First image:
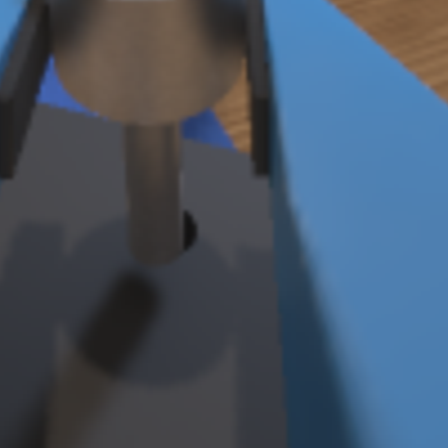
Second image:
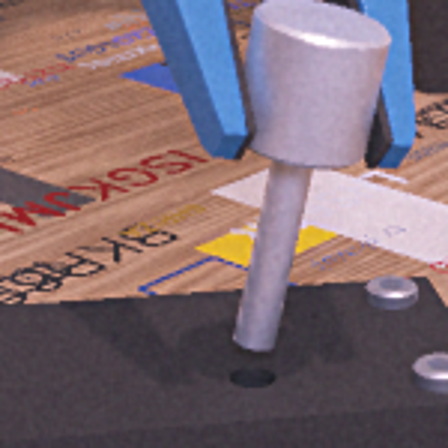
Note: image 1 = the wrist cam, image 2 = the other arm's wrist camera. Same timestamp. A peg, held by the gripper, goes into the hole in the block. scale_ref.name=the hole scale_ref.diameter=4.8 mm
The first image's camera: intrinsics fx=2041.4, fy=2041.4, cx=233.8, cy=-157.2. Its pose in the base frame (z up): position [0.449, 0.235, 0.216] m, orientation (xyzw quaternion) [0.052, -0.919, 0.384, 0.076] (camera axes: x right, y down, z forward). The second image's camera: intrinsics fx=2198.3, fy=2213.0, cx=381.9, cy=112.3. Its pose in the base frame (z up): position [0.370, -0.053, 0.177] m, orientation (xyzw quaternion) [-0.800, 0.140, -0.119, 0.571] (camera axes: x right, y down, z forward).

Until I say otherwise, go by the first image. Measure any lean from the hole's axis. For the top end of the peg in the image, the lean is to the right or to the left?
left
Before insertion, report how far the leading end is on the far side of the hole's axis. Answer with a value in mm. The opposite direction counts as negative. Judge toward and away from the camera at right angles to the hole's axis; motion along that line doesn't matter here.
-3
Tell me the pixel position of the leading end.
[156, 243]
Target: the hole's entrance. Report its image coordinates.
[168, 229]
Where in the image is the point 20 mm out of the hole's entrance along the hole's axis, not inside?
[211, 74]
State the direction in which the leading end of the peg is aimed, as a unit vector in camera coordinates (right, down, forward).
[0.00, 0.75, 0.66]
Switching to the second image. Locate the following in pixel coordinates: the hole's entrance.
[252, 377]
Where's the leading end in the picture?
[253, 341]
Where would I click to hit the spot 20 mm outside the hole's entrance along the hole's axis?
[254, 192]
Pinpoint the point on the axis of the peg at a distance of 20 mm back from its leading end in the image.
[293, 159]
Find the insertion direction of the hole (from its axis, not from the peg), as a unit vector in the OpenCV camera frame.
[-0.03, 0.95, 0.32]
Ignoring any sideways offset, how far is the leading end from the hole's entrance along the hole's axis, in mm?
2 mm
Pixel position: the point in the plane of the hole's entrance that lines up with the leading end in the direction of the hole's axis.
[253, 363]
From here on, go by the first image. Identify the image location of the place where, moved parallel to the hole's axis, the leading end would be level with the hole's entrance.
[151, 261]
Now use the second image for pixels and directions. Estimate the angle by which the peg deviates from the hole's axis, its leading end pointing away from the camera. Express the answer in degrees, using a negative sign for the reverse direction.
0
